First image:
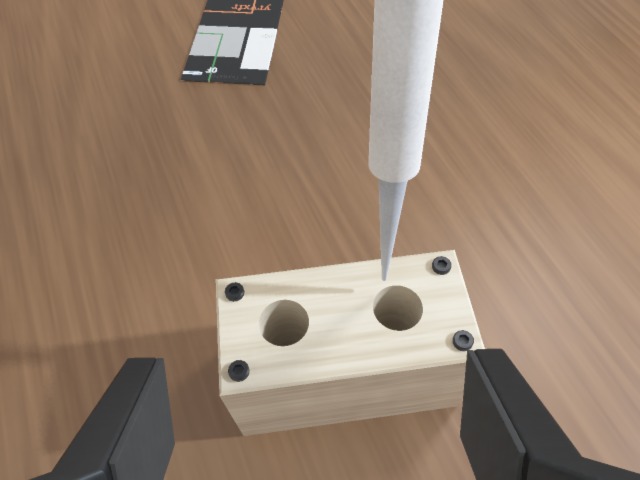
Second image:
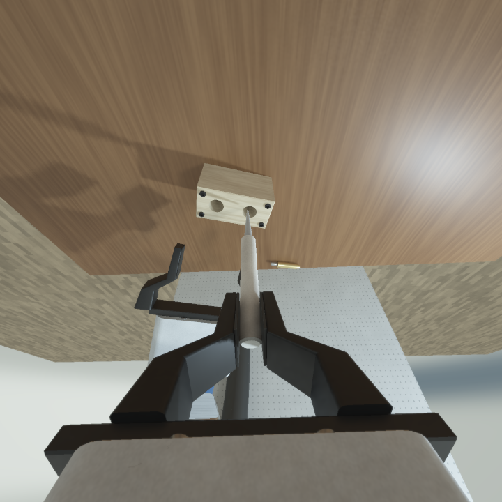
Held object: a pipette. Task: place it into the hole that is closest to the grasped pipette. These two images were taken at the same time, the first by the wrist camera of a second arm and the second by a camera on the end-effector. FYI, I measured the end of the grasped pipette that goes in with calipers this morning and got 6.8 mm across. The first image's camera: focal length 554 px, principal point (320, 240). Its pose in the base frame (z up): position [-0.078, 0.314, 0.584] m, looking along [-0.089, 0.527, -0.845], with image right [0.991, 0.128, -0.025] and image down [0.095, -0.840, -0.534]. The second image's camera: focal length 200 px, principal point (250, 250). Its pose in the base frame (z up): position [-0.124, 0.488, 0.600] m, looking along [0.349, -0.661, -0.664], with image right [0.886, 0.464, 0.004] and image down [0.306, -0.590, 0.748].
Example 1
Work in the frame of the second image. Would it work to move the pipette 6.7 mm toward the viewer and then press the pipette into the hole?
Not yet. That move goes the wrong way. Tilt the pipette's back end 5.9° away from the viewer, pivoting on its tip. Move the pipette 6.7 mm away from the viewer. Then guide it straight in.
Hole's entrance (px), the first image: (397, 307)
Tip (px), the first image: (384, 278)
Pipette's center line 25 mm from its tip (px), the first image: (389, 219)
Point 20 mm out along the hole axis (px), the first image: (405, 272)
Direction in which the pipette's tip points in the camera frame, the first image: [0.04, 0.62, 0.78]
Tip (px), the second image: (247, 210)
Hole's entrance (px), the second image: (249, 212)
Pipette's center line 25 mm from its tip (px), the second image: (247, 226)
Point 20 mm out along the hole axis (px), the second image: (249, 225)
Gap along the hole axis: 6.3 mm
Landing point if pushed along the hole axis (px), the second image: (247, 206)
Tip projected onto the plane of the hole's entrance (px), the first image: (382, 289)
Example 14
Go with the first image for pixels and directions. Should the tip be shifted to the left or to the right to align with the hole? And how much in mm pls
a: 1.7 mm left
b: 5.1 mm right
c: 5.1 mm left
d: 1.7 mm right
b
